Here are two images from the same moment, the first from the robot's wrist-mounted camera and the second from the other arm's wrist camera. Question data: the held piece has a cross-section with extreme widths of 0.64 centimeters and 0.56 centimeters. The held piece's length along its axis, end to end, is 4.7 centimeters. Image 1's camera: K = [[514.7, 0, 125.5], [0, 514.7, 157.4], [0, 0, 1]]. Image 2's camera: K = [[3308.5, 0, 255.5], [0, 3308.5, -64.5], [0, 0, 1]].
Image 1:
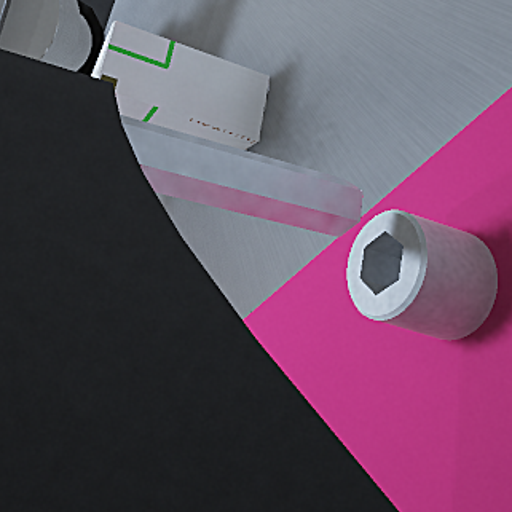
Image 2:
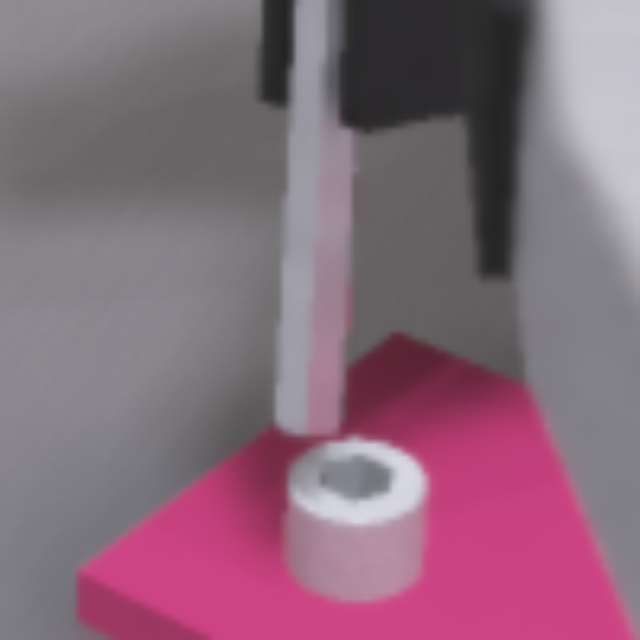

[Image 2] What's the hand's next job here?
Tilt the held piece's rear end 9 degrees towards the camera, pivoting on its tip. Move the held piece 4.4 mm right and 0.7 mm away from the camera. Then guide it straight in.
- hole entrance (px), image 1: (380, 262)
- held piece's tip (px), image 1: (344, 208)
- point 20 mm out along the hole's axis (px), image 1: (213, 210)
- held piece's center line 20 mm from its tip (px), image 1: (178, 164)
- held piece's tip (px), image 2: (308, 423)
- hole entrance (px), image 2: (356, 477)
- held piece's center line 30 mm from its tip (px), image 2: (325, 100)
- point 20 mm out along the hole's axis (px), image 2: (363, 284)
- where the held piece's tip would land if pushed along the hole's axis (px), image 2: (307, 480)
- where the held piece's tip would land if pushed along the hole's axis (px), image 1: (393, 224)
